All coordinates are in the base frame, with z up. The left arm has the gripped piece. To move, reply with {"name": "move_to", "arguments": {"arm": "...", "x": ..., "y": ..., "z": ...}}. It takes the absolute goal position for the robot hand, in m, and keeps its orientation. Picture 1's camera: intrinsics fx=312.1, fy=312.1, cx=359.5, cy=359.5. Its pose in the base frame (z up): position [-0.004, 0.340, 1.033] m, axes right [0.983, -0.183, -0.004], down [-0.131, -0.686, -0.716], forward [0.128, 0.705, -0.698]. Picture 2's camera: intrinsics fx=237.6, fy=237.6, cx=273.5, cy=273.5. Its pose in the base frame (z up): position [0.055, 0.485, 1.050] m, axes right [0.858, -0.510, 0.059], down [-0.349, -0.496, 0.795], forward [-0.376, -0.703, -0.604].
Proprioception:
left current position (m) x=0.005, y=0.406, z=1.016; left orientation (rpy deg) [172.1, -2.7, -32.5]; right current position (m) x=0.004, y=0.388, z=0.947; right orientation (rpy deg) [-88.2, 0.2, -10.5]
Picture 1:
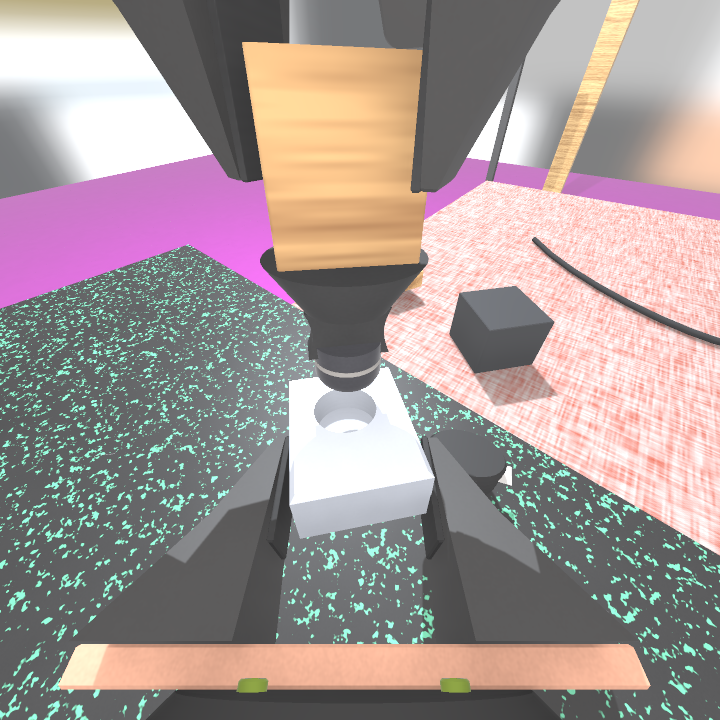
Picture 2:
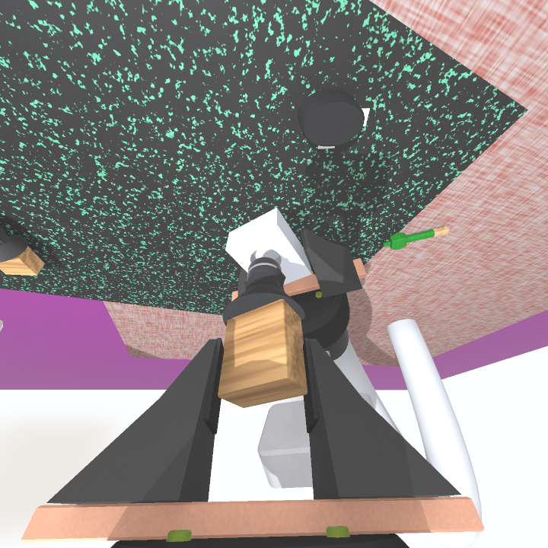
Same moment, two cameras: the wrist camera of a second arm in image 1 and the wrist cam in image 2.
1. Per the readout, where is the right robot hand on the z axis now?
0.947
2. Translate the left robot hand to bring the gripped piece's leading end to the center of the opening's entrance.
{"name": "move_to", "arguments": {"arm": "left", "x": 0.003, "y": 0.401, "z": 1.006}}
